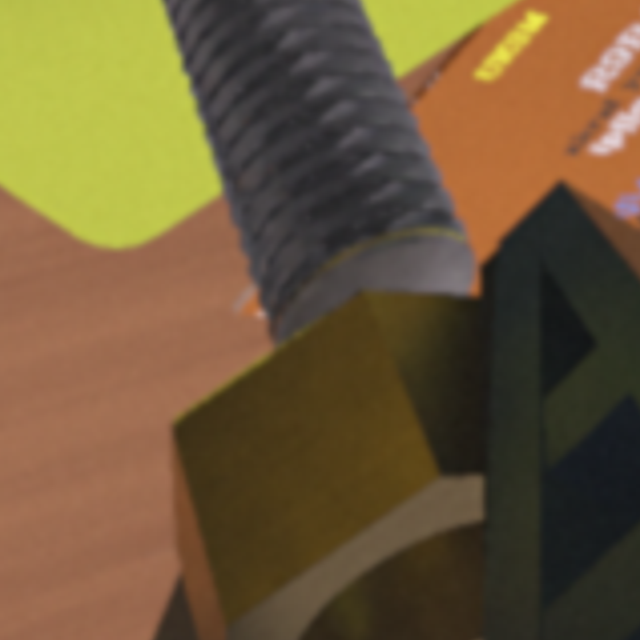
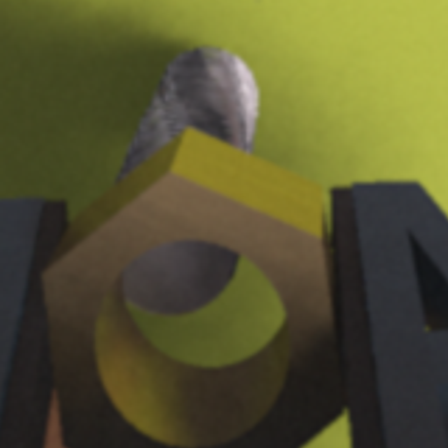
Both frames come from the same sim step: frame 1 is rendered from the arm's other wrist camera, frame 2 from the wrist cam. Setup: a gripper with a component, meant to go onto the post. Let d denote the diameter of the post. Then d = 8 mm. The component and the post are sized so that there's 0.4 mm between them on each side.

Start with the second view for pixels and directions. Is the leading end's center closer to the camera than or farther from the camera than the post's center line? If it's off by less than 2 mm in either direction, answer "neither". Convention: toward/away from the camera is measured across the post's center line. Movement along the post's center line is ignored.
neither
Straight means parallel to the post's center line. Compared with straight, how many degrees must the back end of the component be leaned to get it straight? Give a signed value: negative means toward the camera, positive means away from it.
-2°
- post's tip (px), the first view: (380, 309)
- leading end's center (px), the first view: (353, 413)
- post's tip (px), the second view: (169, 241)
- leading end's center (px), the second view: (207, 274)
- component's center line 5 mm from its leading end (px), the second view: (196, 322)
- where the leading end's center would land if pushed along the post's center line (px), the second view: (210, 254)
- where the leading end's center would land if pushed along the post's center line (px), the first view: (329, 347)
